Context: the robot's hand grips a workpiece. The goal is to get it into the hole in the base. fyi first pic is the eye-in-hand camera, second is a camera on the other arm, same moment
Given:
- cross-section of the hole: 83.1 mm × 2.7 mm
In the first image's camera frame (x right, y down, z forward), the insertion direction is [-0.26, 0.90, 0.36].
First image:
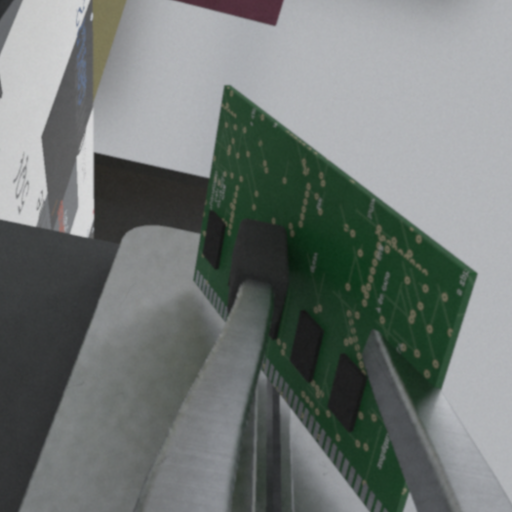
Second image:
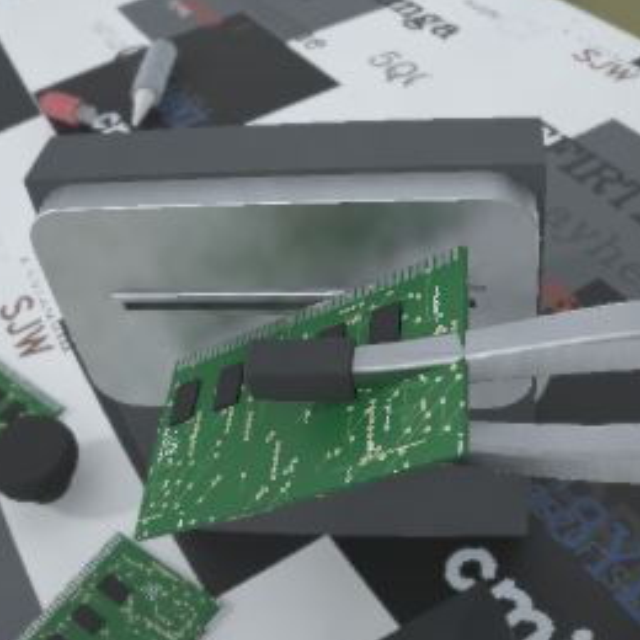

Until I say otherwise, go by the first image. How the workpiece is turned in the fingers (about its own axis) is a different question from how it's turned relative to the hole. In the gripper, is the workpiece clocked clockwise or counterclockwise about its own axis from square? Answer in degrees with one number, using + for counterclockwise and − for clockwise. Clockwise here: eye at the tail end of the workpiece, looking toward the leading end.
28

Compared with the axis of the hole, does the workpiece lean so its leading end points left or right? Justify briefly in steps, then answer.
Leading end at (275, 383)
50 mm back along its center line: (323, 158)
If it were straight, that would be at (341, 162)
The difference has a component of 18.3 px left
At about 5.54 px/mm, that's 18.3 / 5.54 = 3.3 mm
Its tail end leans asin(3.3 / 50) = 4° that way, so its leading end points right
So: Right

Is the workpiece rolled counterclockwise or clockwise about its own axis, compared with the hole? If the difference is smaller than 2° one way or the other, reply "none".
Counterclockwise

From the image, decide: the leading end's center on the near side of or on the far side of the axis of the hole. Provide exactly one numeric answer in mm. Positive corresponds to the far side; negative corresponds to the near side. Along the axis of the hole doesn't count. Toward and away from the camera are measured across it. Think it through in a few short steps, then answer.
The first image: leading end at (275, 383), hole at (273, 378)
The second image: leading end at (307, 309), hole at (292, 305)
Let g be the gap along the axis, d the offset away from the first image's camera, and s the offset to the right in the first image
s ≈ 0.7 mm
In the first image it looks -0.9 mm out along the axis: 0.81 g + 0.58 d = -0.9
In the second image it looks 3.6 mm across the axis (right is positive): -0.99 d - 0.12 s = 3.6
Solving: g = 1.6 mm, d = -3.7 mm
So: -3.7

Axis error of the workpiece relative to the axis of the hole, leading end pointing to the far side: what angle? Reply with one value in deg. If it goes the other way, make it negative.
1

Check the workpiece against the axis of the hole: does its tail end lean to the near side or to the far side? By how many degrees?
1° to the near side

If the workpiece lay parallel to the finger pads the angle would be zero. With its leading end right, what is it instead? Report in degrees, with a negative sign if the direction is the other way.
4
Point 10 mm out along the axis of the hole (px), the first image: (285, 339)
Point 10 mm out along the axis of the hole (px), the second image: (285, 337)
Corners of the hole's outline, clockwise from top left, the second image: (125, 301), (471, 298), (471, 307), (128, 310)
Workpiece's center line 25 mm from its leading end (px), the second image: (293, 400)
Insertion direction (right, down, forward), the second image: [0.02, -0.66, 0.75]
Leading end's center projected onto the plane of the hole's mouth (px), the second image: (308, 305)
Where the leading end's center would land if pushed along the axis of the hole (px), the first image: (273, 389)
